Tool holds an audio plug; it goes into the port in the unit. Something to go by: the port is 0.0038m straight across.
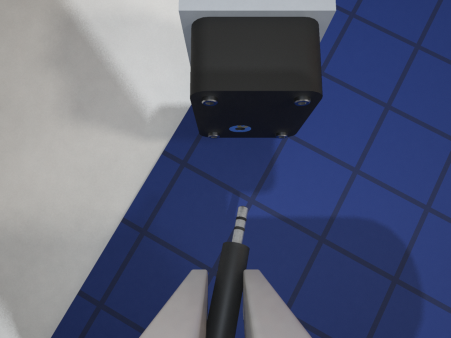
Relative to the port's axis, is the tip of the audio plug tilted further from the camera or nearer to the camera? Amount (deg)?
19° further

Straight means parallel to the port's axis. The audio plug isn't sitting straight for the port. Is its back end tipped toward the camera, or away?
Toward

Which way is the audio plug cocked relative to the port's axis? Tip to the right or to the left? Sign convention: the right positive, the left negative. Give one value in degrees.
10

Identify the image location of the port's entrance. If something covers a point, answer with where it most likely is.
(240, 128)

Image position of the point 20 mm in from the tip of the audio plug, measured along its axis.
(232, 264)

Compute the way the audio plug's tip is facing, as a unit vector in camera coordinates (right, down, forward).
[0.19, -0.86, 0.48]

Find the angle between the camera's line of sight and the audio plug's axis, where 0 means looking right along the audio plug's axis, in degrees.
67

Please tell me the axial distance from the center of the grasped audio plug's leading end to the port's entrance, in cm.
2.79

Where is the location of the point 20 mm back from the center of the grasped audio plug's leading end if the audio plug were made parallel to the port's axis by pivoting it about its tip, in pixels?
(244, 267)

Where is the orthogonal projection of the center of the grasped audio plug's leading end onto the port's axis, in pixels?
(240, 207)

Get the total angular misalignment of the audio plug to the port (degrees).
22

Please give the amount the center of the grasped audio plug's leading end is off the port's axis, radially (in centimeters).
0.10
